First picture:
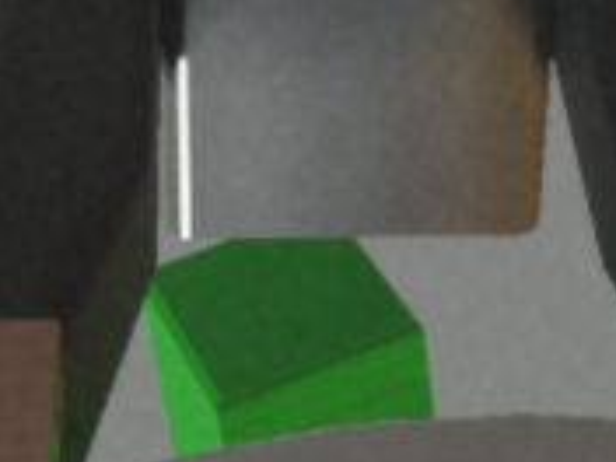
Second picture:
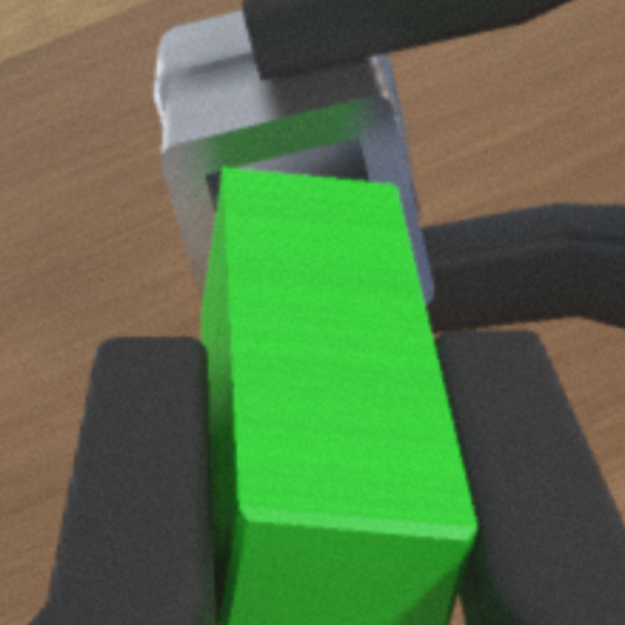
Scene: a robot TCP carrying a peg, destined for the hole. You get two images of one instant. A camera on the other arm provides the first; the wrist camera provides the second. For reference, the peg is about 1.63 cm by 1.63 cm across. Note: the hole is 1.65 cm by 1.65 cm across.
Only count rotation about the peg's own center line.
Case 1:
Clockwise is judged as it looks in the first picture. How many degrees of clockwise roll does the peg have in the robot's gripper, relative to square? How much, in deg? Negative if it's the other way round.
-8
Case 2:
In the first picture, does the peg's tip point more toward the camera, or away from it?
Toward
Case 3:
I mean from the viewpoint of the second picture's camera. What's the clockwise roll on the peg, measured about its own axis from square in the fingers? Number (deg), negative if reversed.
8
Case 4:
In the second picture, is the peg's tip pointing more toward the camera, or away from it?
Away
